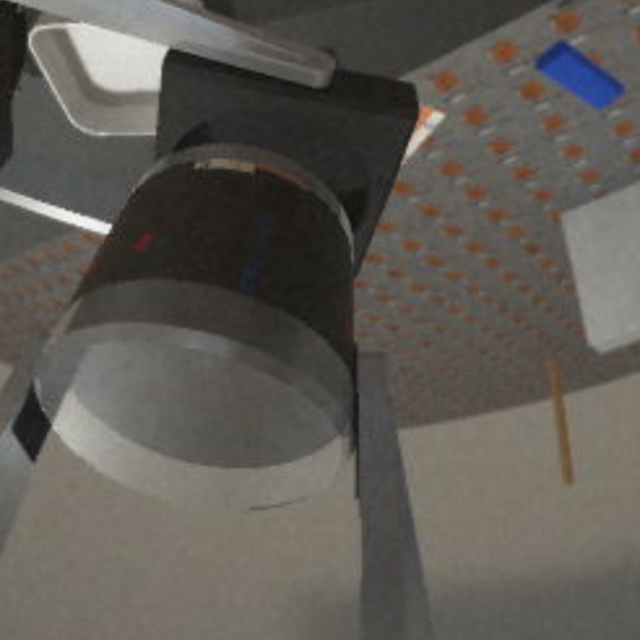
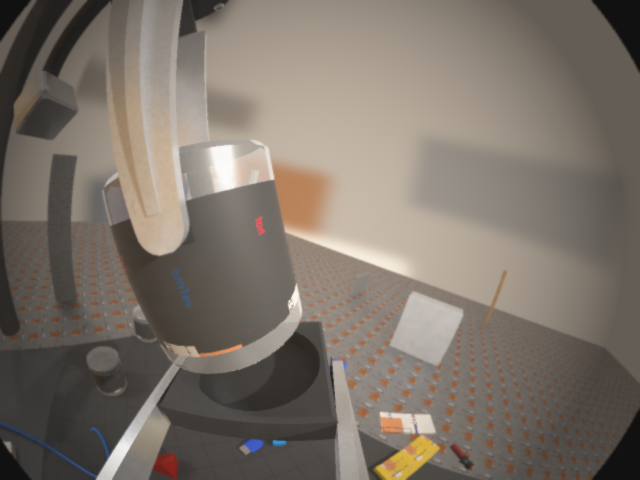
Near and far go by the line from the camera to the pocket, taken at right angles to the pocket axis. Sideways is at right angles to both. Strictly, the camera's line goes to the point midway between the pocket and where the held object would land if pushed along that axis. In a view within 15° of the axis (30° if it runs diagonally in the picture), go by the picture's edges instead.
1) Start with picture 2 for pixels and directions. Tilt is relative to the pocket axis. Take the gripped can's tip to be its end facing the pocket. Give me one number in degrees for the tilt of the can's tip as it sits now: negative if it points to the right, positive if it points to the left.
-9.7°
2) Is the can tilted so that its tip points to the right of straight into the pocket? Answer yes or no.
yes
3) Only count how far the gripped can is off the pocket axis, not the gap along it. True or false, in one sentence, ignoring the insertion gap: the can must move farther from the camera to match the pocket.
True, it must move farther from the camera.
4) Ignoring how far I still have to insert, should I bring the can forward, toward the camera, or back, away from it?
I should bring it back.
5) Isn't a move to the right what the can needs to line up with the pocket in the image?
Yes
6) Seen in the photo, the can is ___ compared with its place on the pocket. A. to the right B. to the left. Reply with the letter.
B
